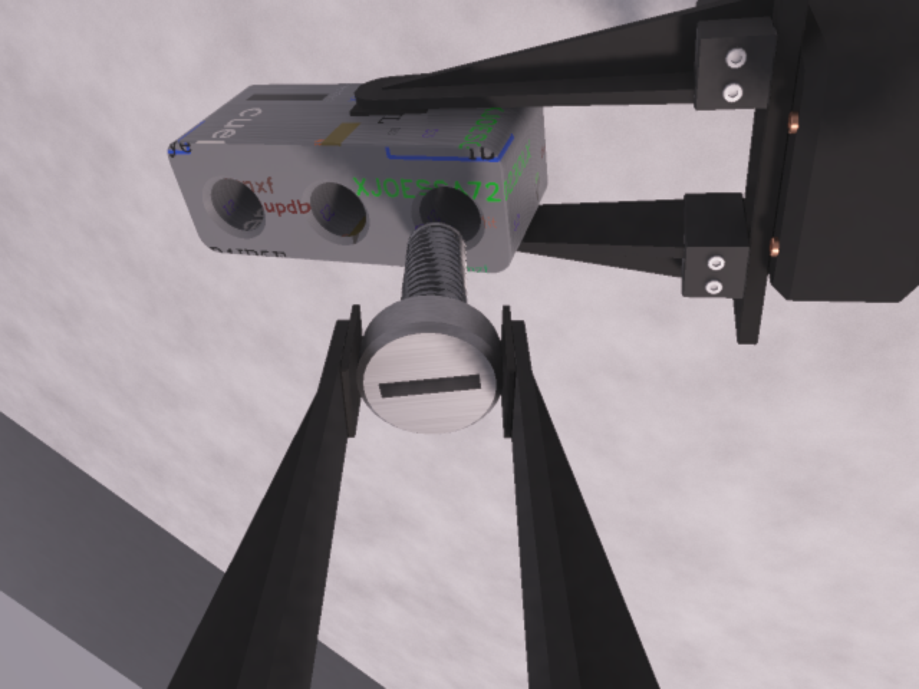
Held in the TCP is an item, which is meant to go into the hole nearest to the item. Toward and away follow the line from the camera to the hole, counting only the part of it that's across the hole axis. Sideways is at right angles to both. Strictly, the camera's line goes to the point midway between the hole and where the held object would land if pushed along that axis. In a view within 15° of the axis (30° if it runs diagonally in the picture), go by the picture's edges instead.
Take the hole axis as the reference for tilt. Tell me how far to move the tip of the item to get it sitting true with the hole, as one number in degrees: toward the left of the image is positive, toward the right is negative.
-14°

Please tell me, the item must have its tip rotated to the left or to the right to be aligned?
To the right.

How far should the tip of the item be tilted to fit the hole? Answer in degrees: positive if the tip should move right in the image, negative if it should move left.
+14°

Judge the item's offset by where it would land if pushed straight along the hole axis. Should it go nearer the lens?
Yes

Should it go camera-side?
Yes.

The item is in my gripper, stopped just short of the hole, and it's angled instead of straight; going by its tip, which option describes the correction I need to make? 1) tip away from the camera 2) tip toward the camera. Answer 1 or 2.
2

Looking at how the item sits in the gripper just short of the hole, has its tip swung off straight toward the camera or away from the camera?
Its tip has swung 12° away from the camera.

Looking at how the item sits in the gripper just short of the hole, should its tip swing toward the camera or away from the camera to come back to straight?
Its tip should swing 12° toward the camera.
